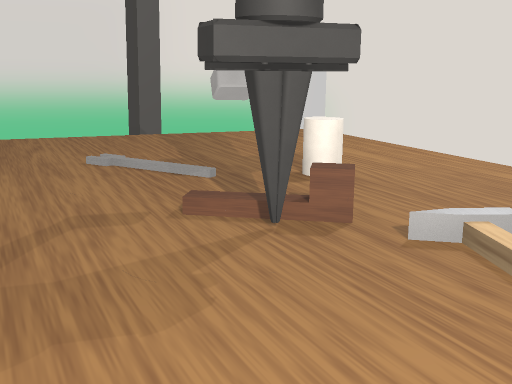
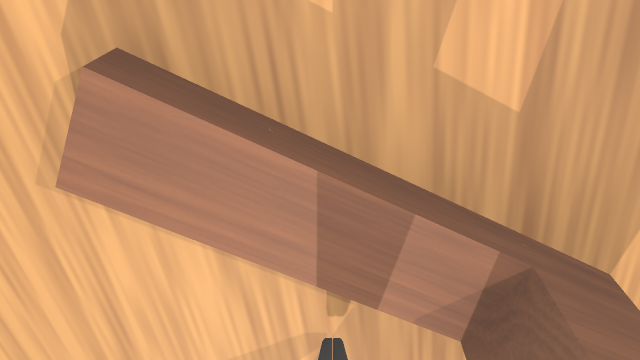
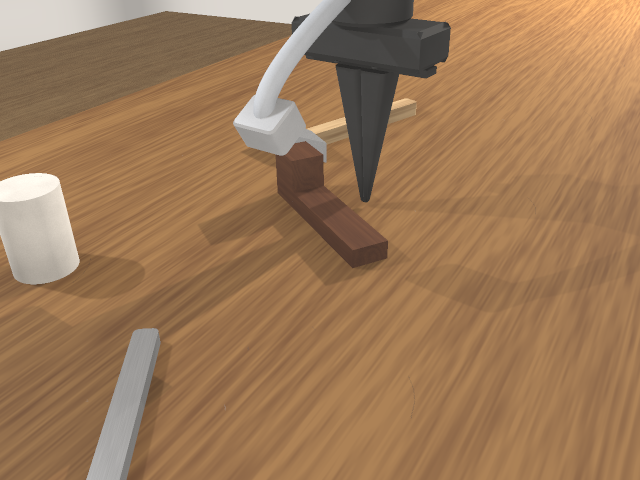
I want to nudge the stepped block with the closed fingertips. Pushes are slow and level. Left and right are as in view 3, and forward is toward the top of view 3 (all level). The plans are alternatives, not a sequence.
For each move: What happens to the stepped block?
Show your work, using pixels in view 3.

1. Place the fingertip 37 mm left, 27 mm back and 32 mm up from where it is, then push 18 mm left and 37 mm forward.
Center of mass: [317, 198]
Path: [322, 181] to [301, 163]
Looking along the push, its line passes 3 mm left of the center of mass.
That leaves almost no lever to turn it.
Answer: It slides along with almost no turn.

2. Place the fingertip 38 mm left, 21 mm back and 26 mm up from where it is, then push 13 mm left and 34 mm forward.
Center of mass: [317, 198]
Path: [320, 185] to [305, 168]
The line of the push goes through the center of mass.
That leaves almost no lever to turn it.
Answer: It slides along with almost no turn.
